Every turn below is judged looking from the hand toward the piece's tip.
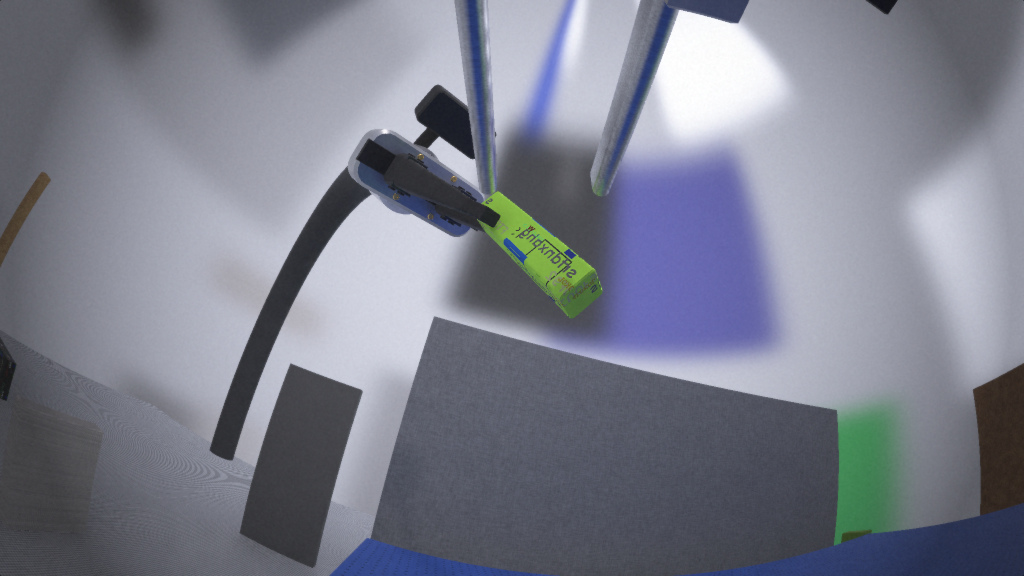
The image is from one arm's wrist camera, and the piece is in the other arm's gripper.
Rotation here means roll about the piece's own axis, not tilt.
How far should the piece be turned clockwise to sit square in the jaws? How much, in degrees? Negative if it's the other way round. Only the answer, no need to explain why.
18.9

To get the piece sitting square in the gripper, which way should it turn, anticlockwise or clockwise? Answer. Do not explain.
Clockwise
